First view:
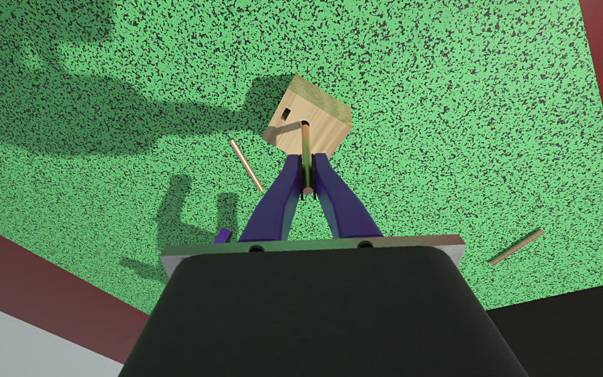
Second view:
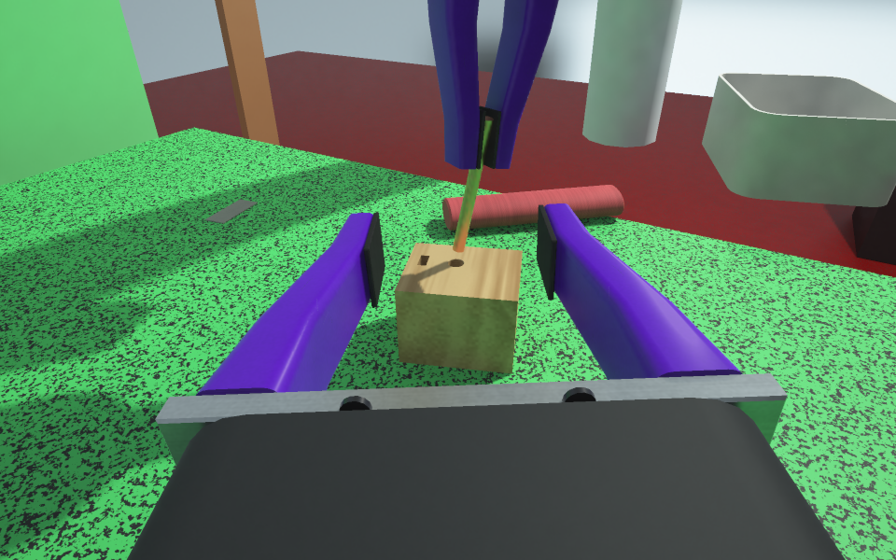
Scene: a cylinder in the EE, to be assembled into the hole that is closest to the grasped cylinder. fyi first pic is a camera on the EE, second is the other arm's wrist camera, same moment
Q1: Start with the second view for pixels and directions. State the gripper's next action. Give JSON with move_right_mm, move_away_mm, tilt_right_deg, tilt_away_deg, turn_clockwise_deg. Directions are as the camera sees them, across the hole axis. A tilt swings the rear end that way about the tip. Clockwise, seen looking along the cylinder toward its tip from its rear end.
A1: {"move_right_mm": -1.1, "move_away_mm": -1.5, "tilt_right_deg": -10, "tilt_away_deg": 4, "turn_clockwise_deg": 0}
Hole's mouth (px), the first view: (304,125)
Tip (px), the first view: (305,127)
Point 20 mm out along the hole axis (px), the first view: (300,137)
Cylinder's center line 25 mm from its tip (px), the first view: (306,148)
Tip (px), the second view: (458,249)
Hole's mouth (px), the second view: (455,262)
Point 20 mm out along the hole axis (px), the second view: (456,224)
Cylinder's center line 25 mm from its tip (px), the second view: (468,202)
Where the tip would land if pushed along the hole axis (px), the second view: (458,261)
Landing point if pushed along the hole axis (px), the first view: (306,124)
